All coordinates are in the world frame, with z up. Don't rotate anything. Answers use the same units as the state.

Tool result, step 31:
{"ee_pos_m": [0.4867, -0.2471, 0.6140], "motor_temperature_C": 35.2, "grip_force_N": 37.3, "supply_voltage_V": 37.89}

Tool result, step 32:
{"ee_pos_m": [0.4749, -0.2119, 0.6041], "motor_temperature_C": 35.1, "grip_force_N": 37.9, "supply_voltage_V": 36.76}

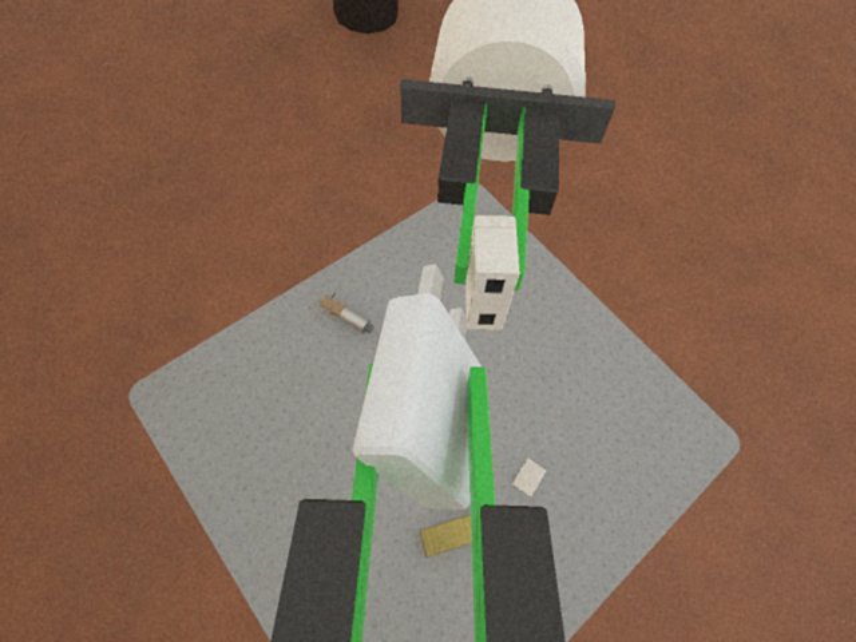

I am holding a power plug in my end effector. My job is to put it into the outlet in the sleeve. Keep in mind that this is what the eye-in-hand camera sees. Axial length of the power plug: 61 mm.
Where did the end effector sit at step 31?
[0.4867, -0.2471, 0.6140]
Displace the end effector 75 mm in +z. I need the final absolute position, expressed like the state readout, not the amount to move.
[0.4749, -0.2119, 0.6791]
